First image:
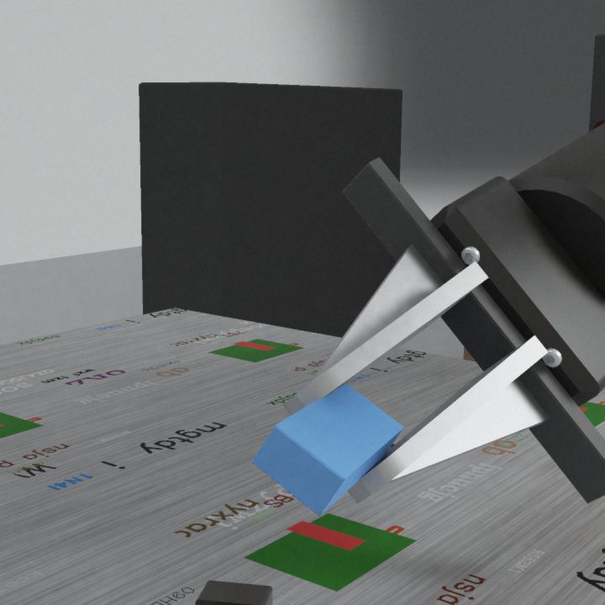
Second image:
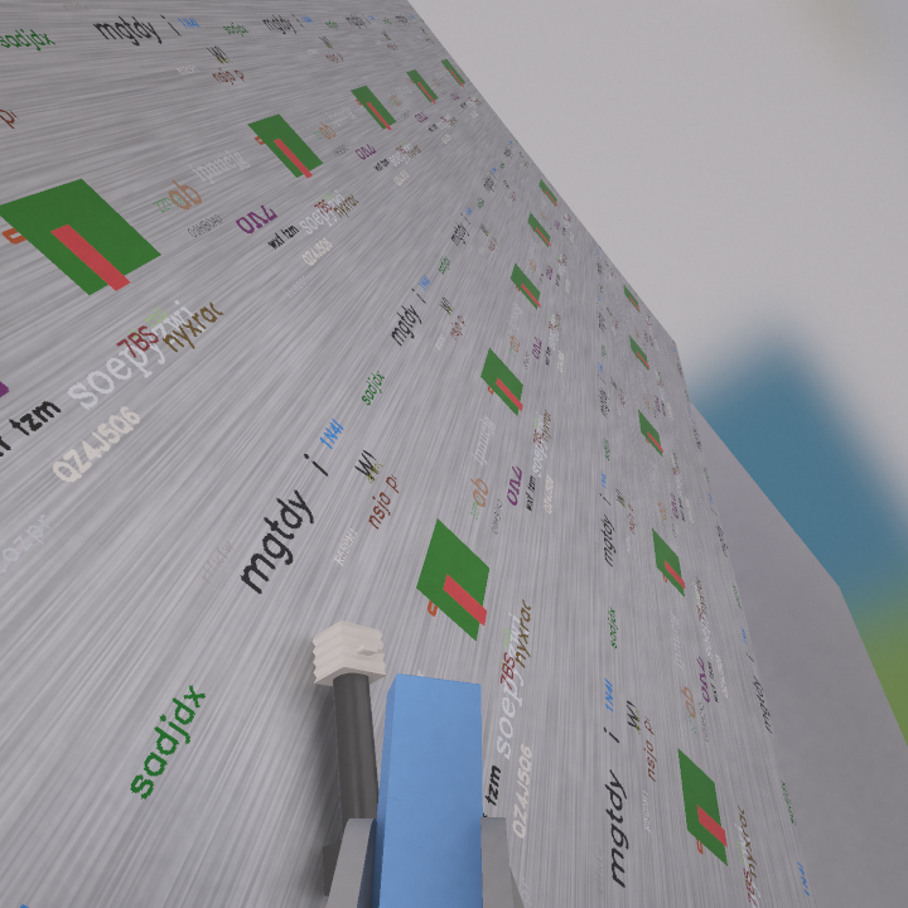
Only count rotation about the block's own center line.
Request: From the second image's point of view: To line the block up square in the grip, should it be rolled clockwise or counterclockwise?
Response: Counterclockwise

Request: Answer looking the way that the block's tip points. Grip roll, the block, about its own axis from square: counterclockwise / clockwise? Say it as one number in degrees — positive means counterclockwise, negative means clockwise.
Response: -17

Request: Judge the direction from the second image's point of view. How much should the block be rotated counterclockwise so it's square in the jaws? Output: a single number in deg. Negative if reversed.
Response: +17

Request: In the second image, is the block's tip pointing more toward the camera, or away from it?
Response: Away

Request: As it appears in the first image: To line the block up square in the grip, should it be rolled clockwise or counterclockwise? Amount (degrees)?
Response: Clockwise, 17°
